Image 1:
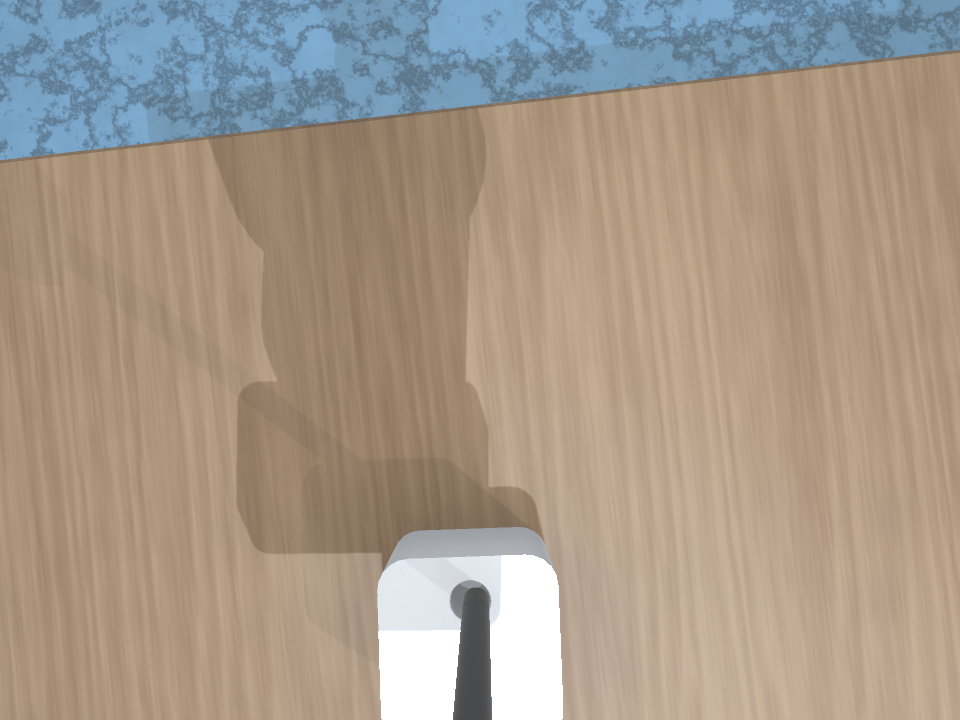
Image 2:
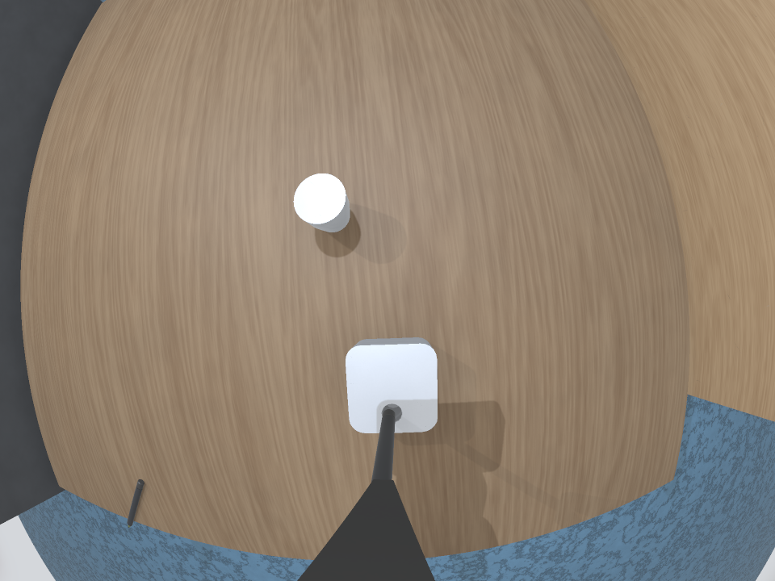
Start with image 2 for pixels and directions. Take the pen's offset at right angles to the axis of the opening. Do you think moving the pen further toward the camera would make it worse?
No
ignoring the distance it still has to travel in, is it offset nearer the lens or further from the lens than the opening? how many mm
further from the lens, 1 mm
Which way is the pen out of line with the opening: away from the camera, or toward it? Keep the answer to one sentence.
It is out of line away from the camera.
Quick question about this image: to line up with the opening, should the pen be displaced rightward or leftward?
It should be displaced rightward.
